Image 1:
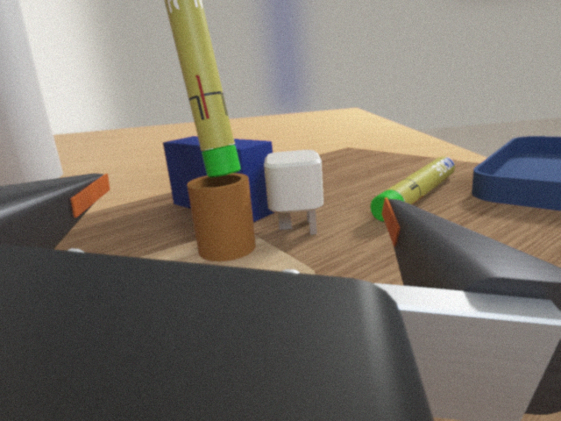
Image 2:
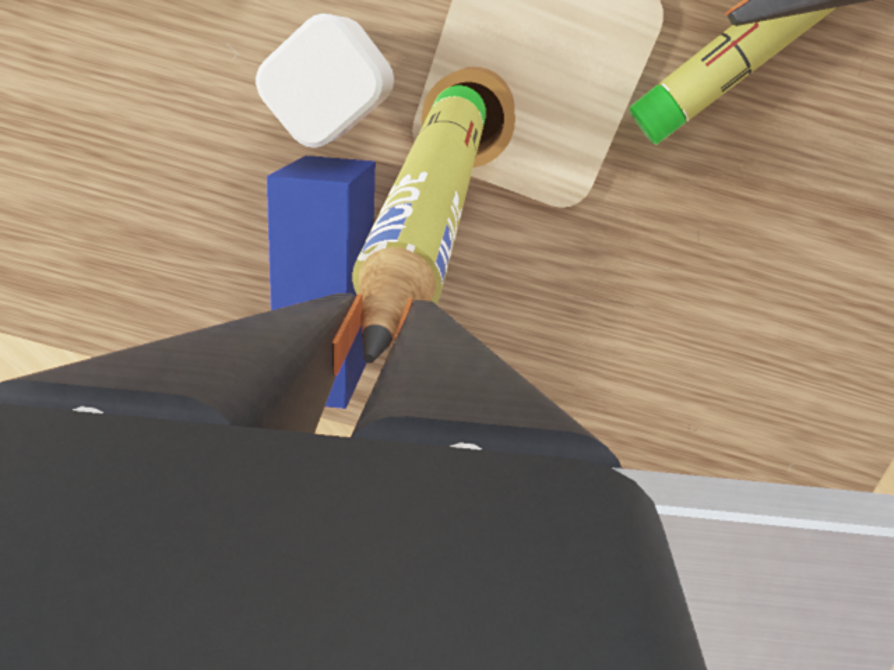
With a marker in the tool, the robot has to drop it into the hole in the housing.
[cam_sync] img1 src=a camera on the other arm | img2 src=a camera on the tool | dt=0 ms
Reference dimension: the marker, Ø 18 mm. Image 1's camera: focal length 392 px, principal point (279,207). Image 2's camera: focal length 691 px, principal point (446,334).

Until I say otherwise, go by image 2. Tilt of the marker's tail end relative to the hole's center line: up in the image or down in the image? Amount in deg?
down, 11.0 degrees
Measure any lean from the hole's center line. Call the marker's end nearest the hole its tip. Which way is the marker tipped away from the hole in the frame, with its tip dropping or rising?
rising
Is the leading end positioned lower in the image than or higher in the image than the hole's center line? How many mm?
higher, 2.8 mm
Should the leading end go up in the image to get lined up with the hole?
no
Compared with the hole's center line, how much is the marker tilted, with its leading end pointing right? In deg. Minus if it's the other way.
2.1
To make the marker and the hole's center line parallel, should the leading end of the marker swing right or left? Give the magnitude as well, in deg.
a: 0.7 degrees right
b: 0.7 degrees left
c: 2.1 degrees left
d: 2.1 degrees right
c
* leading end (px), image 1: (224,174)
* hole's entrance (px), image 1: (218,180)
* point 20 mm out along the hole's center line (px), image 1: (212,143)
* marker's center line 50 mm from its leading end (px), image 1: (201,78)
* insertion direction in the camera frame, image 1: [0.08, 0.94, 0.32]
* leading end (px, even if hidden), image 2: (459,112)
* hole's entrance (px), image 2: (468,120)
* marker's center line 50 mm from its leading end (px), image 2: (440,163)
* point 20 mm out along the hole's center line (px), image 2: (464,126)
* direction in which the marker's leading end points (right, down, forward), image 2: [0.12, -0.55, 0.83]
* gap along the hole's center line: 3.2 mm
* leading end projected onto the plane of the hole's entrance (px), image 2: (460,111)
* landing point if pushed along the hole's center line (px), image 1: (225,179)
